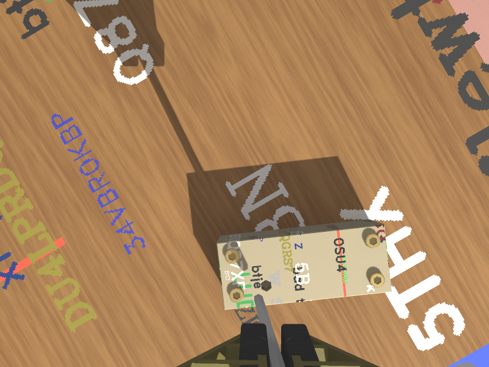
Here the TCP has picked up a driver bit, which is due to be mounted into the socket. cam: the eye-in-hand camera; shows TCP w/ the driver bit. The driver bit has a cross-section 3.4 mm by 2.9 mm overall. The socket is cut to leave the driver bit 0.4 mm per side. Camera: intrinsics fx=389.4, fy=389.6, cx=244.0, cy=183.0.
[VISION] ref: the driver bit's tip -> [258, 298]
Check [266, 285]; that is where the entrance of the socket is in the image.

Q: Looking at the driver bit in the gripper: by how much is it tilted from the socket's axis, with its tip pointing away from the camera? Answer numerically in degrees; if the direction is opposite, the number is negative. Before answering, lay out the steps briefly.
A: If it were straight, the driver bit would be seen about 17° from end-on
It's seen about 17° from end-on
Its rear end leans 17 - 17 = 0°
Final answer: 0
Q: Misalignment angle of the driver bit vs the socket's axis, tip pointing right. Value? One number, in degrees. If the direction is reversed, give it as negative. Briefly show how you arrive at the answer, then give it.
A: Tip at [258, 298]
50 mm back along its center line: [276, 361]
If it were straight, that would be at [262, 363]
The difference has a component of 13.8 px right
At about 4.27 px/mm, that's 13.8 / 4.27 = 3.2 mm
Its rear end leans asin(3.2 / 50) = 4° that way, so its tip points left
Final answer: -4
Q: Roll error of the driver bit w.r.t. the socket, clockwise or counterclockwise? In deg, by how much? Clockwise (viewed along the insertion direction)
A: Clockwise, 7 deg
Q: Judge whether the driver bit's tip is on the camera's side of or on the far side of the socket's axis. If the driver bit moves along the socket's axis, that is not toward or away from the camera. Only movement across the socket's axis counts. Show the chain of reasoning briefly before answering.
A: Tip at [258, 298], socket at [266, 285]
Gap along the axis ≈ 7.0 mm
Pushed straight in, it lands at [258, 292]
Its miss has a component of 6.3 px away from the camera
Scale that way ≈ 2.62 px/mm
Offset = 6.3 / 2.62 = 2.4 mm
Final answer: Far side
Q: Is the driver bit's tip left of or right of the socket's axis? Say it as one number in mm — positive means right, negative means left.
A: -3.3
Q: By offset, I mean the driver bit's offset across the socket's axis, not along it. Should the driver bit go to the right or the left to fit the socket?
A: It should go to the right.
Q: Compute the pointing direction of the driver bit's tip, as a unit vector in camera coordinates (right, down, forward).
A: [-0.05, 0.00, 1.00]
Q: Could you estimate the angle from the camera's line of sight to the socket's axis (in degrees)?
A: 15 deg
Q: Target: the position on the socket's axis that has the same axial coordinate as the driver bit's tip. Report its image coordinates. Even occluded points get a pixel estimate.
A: [266, 290]
